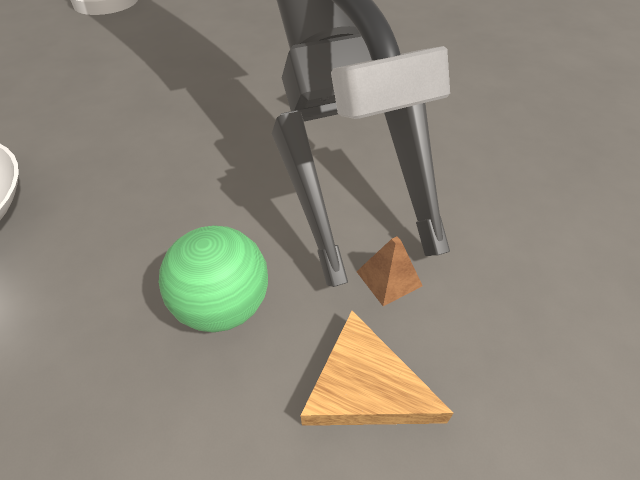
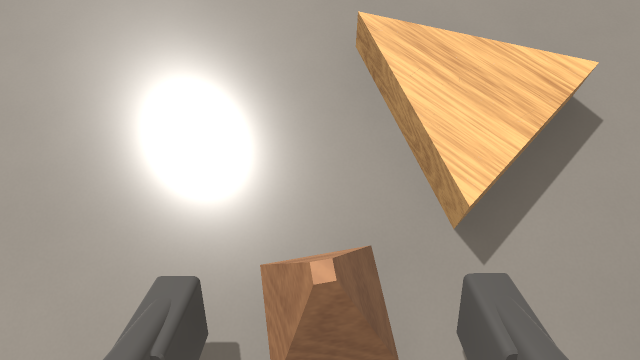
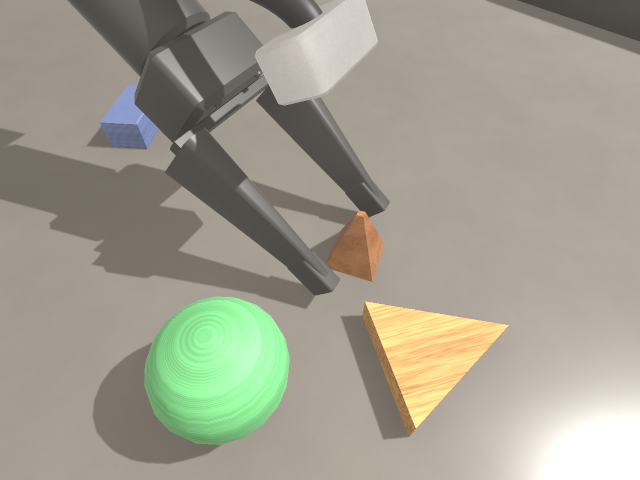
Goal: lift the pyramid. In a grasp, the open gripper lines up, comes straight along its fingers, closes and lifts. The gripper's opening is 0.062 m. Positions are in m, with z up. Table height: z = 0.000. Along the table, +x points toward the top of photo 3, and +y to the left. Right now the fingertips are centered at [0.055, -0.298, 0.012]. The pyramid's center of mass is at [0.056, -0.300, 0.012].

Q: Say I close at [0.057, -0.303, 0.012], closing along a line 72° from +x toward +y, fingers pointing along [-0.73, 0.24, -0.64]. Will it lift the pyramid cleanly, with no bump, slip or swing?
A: Yes.
